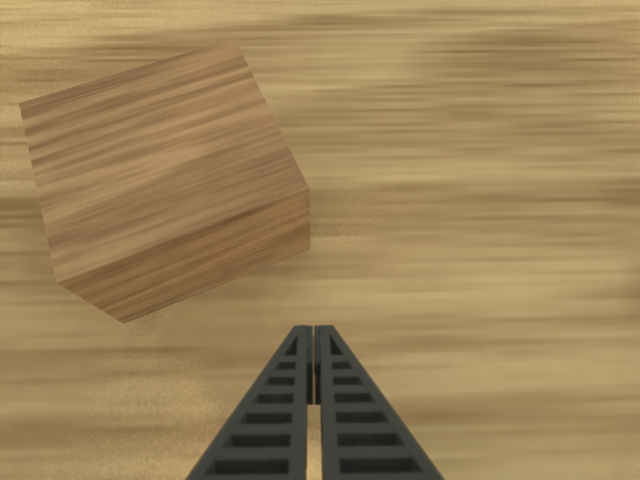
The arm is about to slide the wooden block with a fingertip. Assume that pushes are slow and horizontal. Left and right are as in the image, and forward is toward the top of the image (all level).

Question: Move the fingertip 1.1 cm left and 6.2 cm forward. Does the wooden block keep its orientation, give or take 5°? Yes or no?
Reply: No

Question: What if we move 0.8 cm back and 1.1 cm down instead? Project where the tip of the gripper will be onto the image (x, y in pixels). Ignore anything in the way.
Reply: [313, 384]

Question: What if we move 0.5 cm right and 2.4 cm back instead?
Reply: [336, 453]
